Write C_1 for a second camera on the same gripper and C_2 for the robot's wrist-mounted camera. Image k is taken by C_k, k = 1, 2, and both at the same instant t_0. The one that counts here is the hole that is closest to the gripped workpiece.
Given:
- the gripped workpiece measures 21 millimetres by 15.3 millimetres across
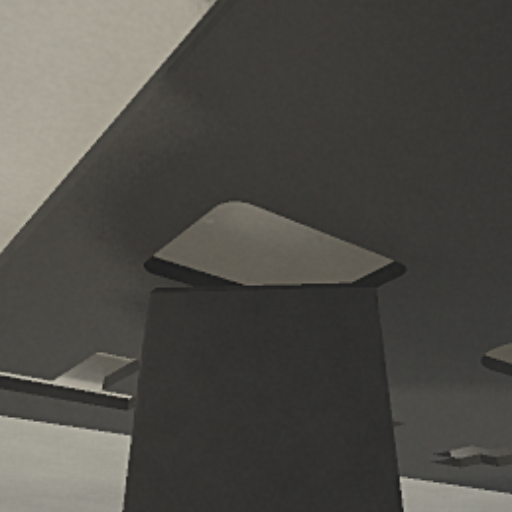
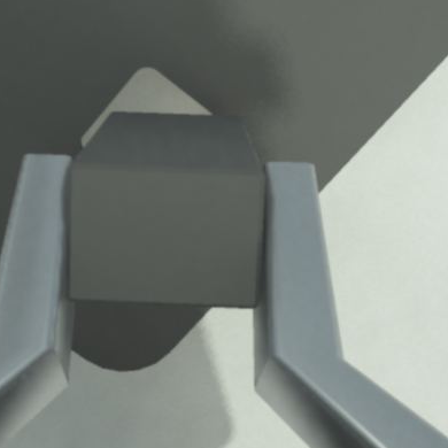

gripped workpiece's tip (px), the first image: (264, 300)
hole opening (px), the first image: (275, 269)
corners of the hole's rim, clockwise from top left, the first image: (135, 269), (229, 196), (415, 268), (308, 320)
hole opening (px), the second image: (167, 149)
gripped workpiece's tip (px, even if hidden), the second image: (174, 160)
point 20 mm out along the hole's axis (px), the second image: (166, 198)
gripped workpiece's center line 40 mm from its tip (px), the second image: (166, 221)
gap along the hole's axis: 3.5 mm
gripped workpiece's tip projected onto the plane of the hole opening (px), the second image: (174, 153)
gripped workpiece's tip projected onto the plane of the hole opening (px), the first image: (265, 266)
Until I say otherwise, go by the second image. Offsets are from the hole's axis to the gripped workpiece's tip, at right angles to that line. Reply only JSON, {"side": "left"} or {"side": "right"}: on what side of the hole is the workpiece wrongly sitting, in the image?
{"side": "right"}
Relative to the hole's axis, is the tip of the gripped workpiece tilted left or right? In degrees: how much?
right, 1°
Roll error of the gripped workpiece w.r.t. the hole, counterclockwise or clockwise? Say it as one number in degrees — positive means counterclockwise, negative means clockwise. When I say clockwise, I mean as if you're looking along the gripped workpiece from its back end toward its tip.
+37
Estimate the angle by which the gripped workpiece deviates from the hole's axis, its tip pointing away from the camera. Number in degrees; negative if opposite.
+11
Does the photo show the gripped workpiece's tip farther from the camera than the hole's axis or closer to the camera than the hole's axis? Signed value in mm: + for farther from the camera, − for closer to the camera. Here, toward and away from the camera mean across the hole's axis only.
+0.5
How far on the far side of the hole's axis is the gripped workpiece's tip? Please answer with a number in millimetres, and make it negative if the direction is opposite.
+0.5
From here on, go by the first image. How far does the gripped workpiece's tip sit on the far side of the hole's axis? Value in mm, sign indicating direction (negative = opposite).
-0.5
